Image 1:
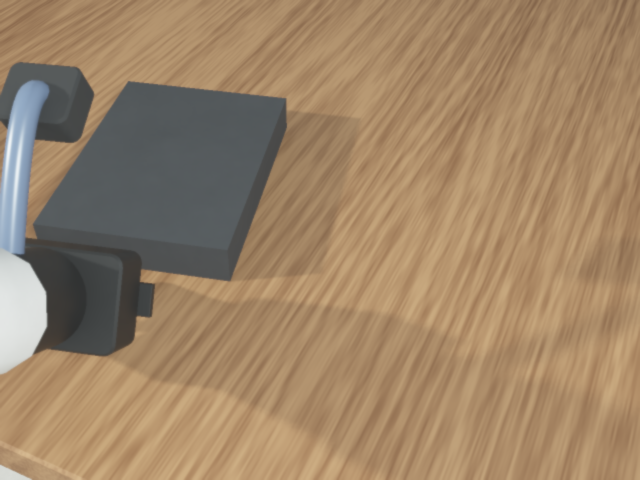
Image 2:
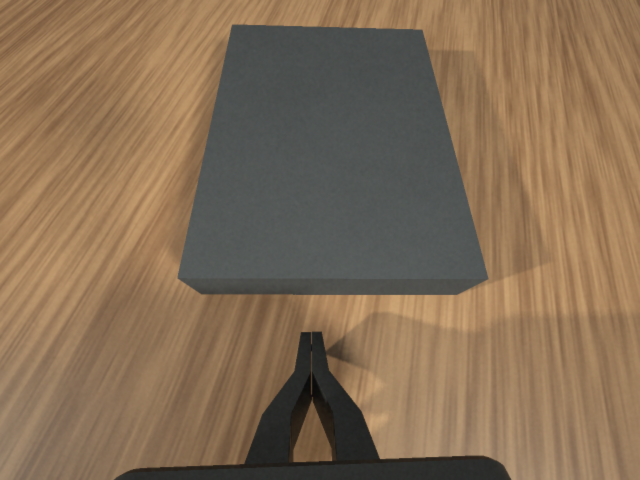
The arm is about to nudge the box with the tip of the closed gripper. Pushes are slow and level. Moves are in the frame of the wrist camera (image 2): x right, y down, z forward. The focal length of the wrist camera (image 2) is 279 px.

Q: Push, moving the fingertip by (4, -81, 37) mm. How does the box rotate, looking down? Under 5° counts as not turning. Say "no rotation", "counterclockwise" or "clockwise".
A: no rotation

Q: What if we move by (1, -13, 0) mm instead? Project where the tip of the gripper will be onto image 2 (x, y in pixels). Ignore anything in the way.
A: (313, 319)
